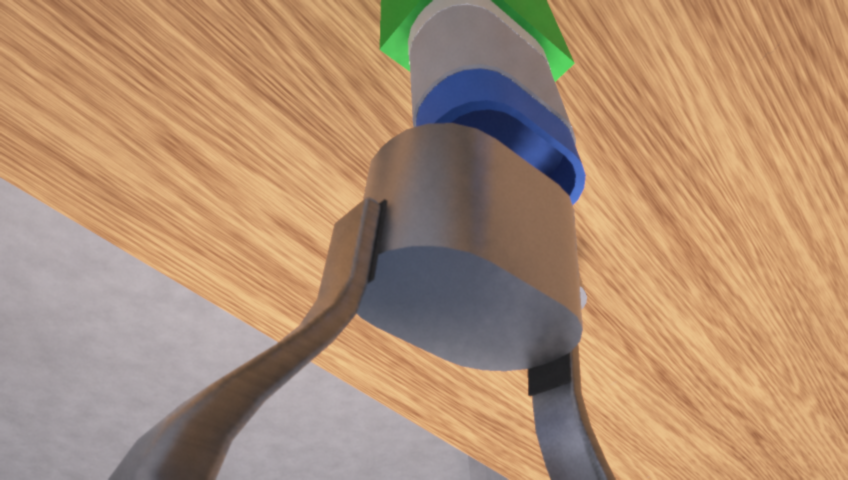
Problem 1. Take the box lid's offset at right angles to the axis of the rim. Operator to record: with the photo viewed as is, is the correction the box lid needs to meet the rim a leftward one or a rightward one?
Rightward

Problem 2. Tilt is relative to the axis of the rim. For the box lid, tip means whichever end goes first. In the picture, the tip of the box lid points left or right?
right

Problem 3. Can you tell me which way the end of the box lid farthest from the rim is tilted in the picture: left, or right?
Left

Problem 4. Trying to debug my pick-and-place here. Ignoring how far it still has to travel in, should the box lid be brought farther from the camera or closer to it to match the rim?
Farther

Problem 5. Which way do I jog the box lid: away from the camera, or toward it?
away

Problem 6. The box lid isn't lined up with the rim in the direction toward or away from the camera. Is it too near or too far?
Too near

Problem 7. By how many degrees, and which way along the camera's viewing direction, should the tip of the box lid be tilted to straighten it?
7° away from the camera
